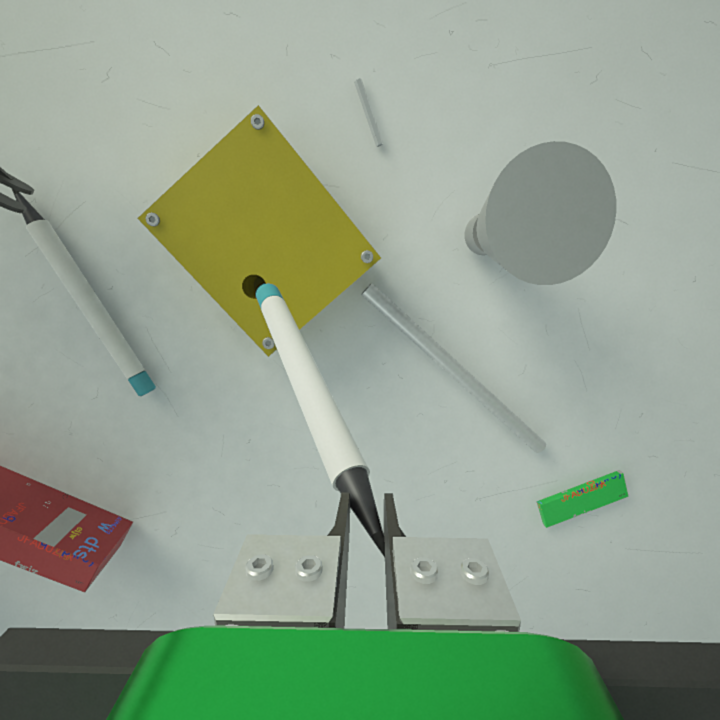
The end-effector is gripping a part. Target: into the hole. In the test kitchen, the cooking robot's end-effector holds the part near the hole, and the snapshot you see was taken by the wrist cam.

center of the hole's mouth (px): (254, 286)
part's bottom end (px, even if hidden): (267, 293)
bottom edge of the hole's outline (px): (254, 298)
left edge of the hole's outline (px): (241, 286)
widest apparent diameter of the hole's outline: 25 px
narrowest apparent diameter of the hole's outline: 24 px
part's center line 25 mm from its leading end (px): (279, 320)
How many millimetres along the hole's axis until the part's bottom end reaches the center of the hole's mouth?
Unclear when looking along the axis: roughly 6 to 29 mm. A look from the side would settle it.
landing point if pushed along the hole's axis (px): (272, 291)
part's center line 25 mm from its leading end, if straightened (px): (258, 295)
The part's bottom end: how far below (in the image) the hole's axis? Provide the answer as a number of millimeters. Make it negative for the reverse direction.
2.7
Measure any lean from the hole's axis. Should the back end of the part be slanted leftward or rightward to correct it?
It should be slanted leftward.
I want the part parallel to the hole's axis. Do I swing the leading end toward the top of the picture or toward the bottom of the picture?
down
